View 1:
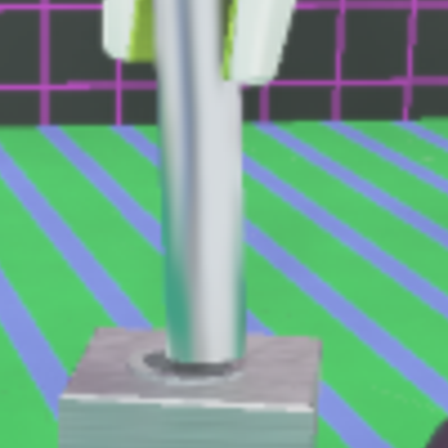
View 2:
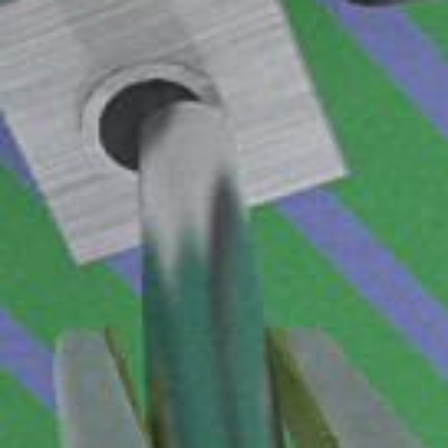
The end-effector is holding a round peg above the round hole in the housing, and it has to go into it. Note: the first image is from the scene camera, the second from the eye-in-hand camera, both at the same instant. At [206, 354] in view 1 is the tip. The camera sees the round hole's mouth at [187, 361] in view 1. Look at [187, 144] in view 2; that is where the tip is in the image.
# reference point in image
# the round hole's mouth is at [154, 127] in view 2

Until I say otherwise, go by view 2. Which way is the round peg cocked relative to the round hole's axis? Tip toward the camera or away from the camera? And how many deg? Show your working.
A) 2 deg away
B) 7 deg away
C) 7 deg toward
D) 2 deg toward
If it were straight, the round peg would be seen about 31° from end-on
It's seen about 29° from end-on
Its rear end leans 31 - 29 = 2° toward the camera, so its tip points away from the camera
Answer: A
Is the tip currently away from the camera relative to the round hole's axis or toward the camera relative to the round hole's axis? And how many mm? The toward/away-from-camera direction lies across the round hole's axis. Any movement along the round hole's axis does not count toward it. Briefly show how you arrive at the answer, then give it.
View 2: tip at [187, 144], round hole at [154, 127]
View 1: tip at [206, 354], round hole at [187, 361]
Let g be the gap along the axis, d the offset away from view 2's camera, and s the offset to the right in view 2
s ≈ 4.5 mm
In view 2 it looks 3.7 mm out along the axis: 0.51 g + 0.86 d - 0.02 s = 3.7
In view 1 it looks 1.4 mm out along the axis: 0.96 g - 0.26 d - 0.06 s = 1.4
Solving: g = 2.5 mm, d = 2.9 mm
Answer: Away, 2.9 mm
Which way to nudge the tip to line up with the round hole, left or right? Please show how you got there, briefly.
Tip at [187, 144], round hole at [154, 127]
Gap along the axis ≈ 2.6 mm
Pushed straight in, it lands at [185, 136]
Its miss has a component of 28.4 px right
Scale that way ≈ 6.3 px/mm
Offset = 28.4 / 6.3 = 4.5 mm
Answer: Left
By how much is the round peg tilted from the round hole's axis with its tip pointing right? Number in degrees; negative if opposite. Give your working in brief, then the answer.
Tip at [187, 144]
50 mm back along its center line: [204, 333]
If it were straight, that would be at [239, 342]
The difference has a component of 31.8 px left
At about 7.91 px/mm, that's 31.8 / 7.91 = 4.0 mm
Its rear end leans asin(4.0 / 50) = 5° that way, so its tip points right
Answer: 5
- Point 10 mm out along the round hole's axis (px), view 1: [189, 311]
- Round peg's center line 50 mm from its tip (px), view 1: [198, 90]
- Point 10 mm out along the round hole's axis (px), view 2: [161, 159]
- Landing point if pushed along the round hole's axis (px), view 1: [206, 367]
